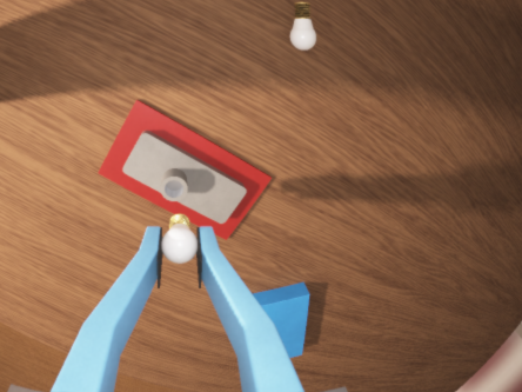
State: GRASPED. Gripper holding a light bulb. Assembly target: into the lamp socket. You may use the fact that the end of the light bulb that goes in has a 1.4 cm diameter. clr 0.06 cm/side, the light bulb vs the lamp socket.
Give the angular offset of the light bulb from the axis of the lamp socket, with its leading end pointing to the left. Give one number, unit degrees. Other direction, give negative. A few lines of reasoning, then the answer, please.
Leading end at (179, 222)
30 mm back along its center line: (179, 246)
If it were straight, that would be at (179, 246)
The difference has a component of 0.0 px to the right
At about 1.66 px/mm, that's 0.0 / 1.66 = 0.0 mm
Its back end leans asin(0.0 / 30) = 0° that way
Answer: 0
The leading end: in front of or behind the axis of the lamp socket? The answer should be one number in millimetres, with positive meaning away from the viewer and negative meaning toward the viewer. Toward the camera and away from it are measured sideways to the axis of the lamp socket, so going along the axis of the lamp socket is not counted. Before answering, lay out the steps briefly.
Leading end at (179, 222), lamp socket at (174, 189)
Gap along the axis ≈ 38.0 mm
Pushed straight in, it lands at (179, 198)
Its miss has a component of 9.1 px away from the viewer
Scale that way ≈ 1.14 px/mm
Offset = 9.1 / 1.14 = 8.0 mm
Answer: 8.0
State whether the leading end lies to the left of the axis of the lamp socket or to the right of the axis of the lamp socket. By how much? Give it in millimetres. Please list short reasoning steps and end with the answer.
Leading end at (179, 222), lamp socket at (174, 189)
Gap along the axis ≈ 38.0 mm
Pushed straight in, it lands at (179, 198)
Its miss has a component of 5.9 px to the right
Scale that way ≈ 1.26 px/mm
Offset = 5.9 / 1.26 = 4.7 mm
Answer: right, 4.7 mm
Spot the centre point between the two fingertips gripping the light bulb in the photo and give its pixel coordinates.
(179, 240)
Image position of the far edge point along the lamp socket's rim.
(173, 197)
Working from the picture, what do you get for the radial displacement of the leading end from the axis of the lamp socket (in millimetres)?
9.3 mm
